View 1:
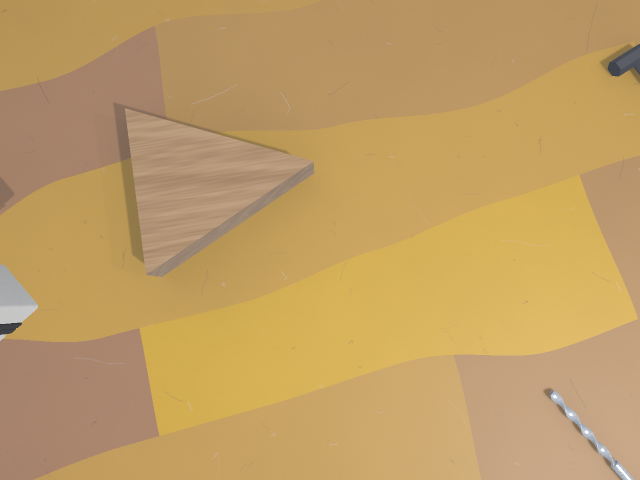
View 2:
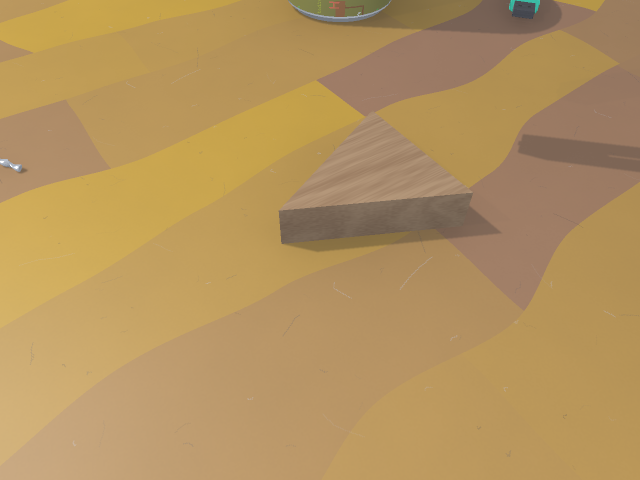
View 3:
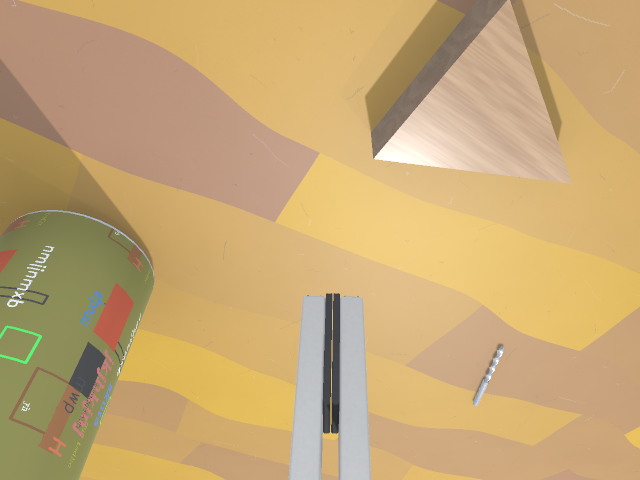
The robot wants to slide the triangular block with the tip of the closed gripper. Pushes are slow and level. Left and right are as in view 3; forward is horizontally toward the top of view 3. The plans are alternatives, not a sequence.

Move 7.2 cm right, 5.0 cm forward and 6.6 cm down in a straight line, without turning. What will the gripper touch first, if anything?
Nothing

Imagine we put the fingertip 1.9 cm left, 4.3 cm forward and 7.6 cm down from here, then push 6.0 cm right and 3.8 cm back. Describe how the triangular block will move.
It slides, and turns counterclockwise by about 40° (seen from above).

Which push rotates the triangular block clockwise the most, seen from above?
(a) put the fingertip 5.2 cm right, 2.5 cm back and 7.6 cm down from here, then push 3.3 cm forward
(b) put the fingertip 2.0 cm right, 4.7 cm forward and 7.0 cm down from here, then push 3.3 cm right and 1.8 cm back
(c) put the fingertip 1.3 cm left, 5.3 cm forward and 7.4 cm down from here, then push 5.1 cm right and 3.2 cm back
(b)

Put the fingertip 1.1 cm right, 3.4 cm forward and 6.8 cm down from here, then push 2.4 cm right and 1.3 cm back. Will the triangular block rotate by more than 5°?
No.

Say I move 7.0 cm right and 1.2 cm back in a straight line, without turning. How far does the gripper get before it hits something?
All the way
